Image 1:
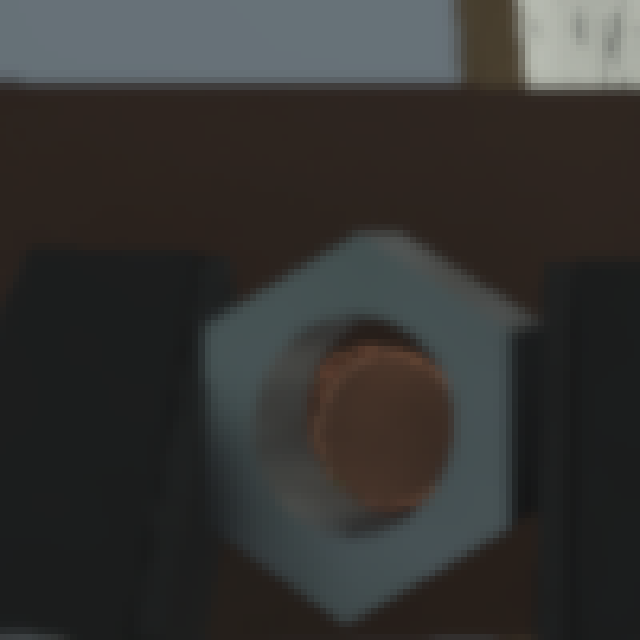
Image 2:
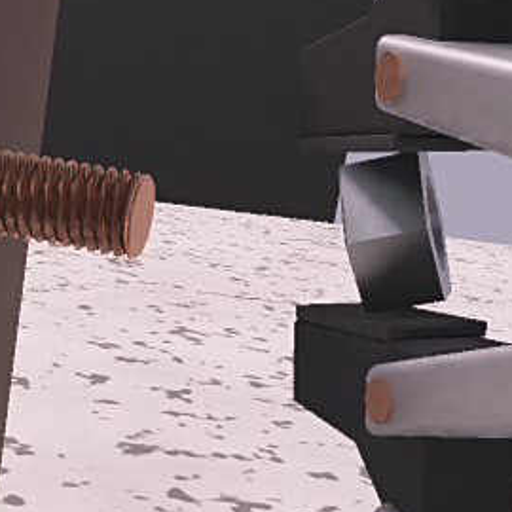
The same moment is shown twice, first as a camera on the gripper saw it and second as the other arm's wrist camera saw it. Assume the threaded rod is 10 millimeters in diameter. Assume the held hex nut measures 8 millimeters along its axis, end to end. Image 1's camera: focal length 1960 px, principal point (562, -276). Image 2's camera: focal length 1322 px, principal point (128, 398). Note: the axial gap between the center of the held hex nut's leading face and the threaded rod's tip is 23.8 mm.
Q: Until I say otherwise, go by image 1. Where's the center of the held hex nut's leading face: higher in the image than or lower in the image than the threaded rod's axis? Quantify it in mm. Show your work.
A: Leading end at (399, 411), threaded rod at (390, 430)
Gap along the axis ≈ 23.8 mm
Pushed straight on, it lands at (367, 392)
Its miss has a component of 38.5 px toward the top of the picture
Scale that way ≈ 16.15 px/mm
Offset = 38.5 / 16.15 = 2.4 mm
So: 2.4 mm higher

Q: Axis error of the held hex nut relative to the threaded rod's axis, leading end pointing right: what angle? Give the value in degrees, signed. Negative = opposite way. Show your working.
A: Leading end at (399, 411)
10 mm back along its center line: (343, 426)
If it were straight, that would be at (418, 421)
The difference has a component of 73.2 px left
At about 20.28 px/mm, that's 73.2 / 20.28 = 3.6 mm
Its back end leans asin(3.6 / 10) = 21° that way, so its leading end points right
So: 21

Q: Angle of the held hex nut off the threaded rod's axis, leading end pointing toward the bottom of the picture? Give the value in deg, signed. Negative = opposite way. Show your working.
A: Leading end at (399, 411)
10 mm back along its center line: (343, 426)
If it were straight, that would be at (418, 421)
The difference has a component of 4.6 px toward the bottom of the picture
At about 21.49 px/mm, that's 4.6 / 21.49 = 0.2 mm
Its back end leans asin(0.2 / 10) = 1° that way, so its leading end points toward the top of the picture
So: -1
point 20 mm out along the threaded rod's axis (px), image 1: (421, 452)
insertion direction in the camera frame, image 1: [-0.17, 0.28, 0.95]
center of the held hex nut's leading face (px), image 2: (357, 238)
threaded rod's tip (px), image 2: (142, 217)
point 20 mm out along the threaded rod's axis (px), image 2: (317, 248)
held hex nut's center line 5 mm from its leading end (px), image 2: (402, 229)
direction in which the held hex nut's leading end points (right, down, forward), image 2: [-0.93, 0.15, 0.34]
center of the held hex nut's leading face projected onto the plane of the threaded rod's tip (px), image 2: (150, 202)

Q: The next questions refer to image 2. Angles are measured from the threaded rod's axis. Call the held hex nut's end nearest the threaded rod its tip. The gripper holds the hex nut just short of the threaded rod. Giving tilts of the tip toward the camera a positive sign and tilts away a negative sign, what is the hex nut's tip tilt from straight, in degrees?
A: -3°

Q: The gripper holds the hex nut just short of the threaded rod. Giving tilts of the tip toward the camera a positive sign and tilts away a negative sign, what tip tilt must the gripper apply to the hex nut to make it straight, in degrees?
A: +3°

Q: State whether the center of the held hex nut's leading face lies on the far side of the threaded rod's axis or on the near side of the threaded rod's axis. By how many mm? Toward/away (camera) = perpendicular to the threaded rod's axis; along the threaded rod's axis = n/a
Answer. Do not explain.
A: 2.2 mm to the far side

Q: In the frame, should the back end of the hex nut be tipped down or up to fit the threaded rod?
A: down

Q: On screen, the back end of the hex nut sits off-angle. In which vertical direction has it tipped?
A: Up
